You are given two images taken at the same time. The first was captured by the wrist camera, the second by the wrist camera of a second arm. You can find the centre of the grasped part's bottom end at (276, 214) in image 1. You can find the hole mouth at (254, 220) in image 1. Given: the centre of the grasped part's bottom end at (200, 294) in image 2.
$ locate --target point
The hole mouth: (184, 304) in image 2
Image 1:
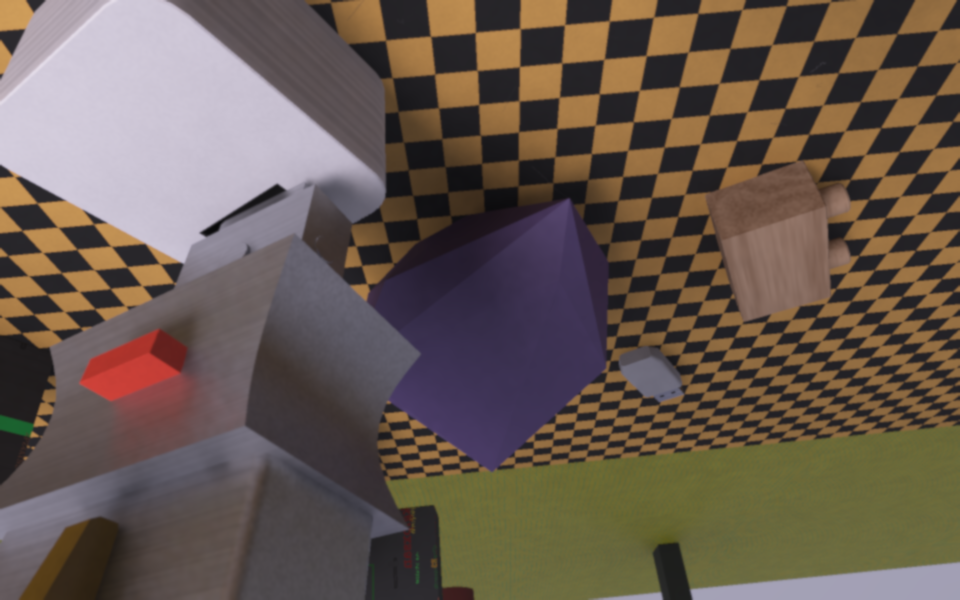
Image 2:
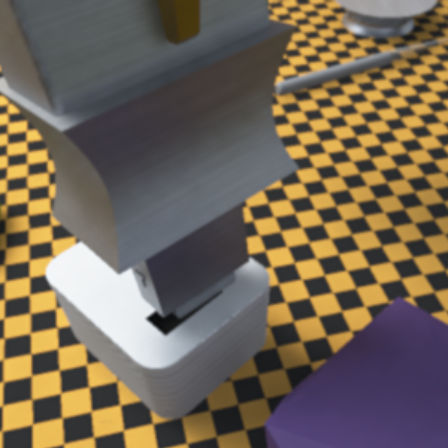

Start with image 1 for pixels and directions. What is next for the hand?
Tilt the grasped part's rear end 7° right and 5° to the far side, pivoting on its tip. Twist it 5° counterclockwise, as seen from its rear end. Move the grasped part 4.3 mm left and 4.2 mm to the far side. Then push it straight in.
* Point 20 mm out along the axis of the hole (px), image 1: (244, 296)
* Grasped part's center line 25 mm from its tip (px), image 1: (250, 302)
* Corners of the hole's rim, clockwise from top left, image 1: (201, 233), (277, 185), (309, 208), (234, 252)
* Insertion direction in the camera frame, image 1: [-0.09, -0.82, 0.56]
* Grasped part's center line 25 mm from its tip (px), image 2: (184, 228)
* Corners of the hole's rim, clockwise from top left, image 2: (146, 318), (202, 277), (221, 291), (165, 334)
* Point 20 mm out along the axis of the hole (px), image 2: (177, 259)
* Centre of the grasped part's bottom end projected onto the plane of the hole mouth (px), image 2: (200, 295)
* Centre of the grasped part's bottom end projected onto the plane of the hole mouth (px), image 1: (277, 211)
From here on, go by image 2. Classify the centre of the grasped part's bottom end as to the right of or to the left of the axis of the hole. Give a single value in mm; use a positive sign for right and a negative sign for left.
5.2
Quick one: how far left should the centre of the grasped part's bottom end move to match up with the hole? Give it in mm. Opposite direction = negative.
5.2
